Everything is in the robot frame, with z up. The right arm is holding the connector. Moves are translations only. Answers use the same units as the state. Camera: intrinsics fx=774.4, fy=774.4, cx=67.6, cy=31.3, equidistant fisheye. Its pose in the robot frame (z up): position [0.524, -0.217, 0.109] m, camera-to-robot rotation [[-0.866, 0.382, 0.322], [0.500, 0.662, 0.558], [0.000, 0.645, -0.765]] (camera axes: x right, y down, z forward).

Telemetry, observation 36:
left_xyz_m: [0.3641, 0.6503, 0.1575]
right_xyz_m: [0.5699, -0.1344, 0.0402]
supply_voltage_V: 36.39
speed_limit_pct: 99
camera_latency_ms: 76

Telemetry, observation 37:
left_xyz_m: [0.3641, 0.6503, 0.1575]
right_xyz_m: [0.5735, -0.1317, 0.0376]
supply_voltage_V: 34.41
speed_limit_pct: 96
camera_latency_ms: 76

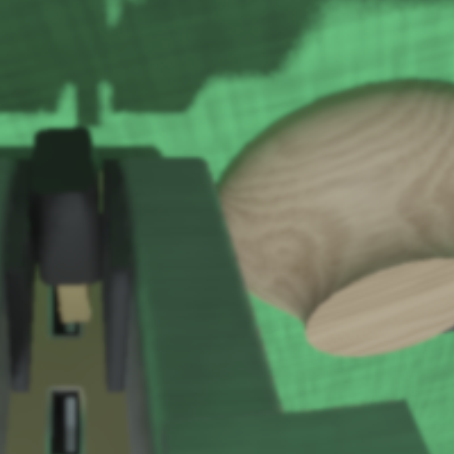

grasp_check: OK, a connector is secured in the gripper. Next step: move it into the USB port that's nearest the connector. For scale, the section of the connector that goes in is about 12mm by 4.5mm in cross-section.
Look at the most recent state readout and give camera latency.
76 ms

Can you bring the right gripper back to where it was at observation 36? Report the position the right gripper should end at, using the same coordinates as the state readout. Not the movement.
[0.5699, -0.1344, 0.0402]

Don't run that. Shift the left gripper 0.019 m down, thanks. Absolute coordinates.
[0.3641, 0.6503, 0.1385]
